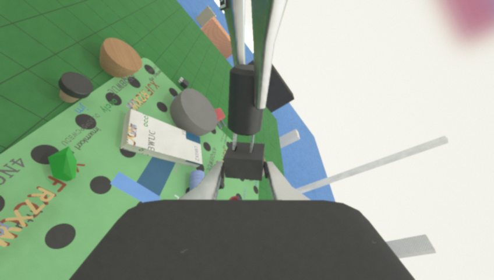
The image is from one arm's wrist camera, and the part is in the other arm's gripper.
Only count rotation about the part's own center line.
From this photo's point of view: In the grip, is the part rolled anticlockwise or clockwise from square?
Clockwise
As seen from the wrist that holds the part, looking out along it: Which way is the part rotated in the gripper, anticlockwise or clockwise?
Clockwise
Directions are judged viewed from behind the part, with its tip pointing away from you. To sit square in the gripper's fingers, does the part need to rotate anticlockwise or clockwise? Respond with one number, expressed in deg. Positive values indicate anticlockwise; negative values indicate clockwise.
+28
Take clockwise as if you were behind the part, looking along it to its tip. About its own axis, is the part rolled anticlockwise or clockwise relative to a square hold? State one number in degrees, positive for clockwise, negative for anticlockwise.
+28
